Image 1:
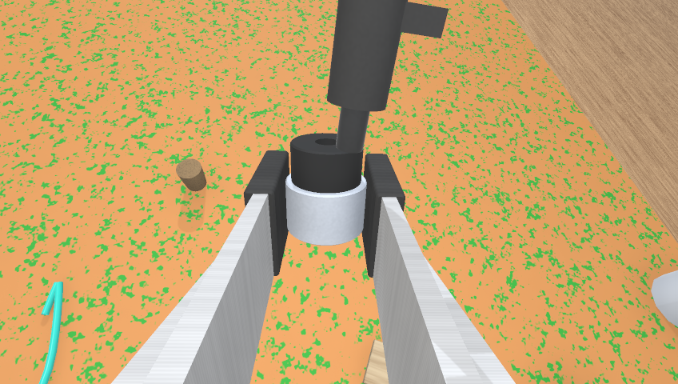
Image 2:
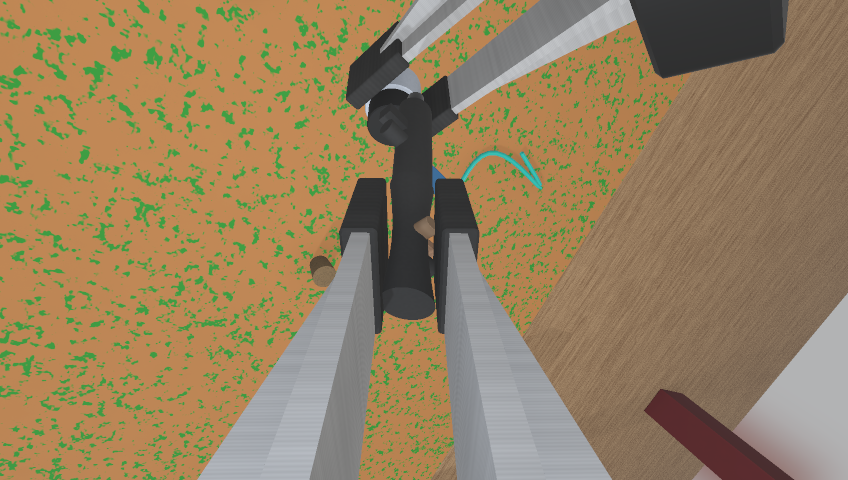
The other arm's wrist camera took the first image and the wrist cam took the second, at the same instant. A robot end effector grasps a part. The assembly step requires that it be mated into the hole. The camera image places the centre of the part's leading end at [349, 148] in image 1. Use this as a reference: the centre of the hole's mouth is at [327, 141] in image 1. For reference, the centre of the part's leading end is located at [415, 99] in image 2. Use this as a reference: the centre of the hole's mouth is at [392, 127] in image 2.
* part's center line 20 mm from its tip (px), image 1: [366, 39]
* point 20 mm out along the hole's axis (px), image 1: [329, 53]
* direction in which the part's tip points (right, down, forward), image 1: [-0.14, 0.86, 0.49]
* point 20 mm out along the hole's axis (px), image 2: [390, 165]
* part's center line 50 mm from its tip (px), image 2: [411, 198]
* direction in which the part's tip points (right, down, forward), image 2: [0.00, -0.75, 0.66]
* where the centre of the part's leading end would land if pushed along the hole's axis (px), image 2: [415, 93]
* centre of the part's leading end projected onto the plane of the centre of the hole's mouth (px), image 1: [348, 162]
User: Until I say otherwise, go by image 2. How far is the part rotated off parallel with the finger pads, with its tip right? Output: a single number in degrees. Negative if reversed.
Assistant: 1
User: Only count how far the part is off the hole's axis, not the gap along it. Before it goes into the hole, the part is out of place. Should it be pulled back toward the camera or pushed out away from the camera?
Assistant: Pushed out
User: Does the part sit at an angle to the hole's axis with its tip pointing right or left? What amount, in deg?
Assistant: right, 1°
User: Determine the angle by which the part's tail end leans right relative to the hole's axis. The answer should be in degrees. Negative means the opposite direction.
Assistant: -1
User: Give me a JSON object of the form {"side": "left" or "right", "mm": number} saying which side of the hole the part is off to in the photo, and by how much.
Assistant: {"side": "right", "mm": 7.9}
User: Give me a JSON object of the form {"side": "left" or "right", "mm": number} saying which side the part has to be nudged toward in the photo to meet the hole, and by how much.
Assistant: {"side": "left", "mm": 7.9}
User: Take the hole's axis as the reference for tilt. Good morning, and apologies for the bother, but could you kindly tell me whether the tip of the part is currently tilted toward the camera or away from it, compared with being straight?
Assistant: Away
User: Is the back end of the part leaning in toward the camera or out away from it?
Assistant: toward
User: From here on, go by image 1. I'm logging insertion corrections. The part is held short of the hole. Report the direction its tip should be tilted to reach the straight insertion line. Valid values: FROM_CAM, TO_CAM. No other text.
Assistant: TO_CAM
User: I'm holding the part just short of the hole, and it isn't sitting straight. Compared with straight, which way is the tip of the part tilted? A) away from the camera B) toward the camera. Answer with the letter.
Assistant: A
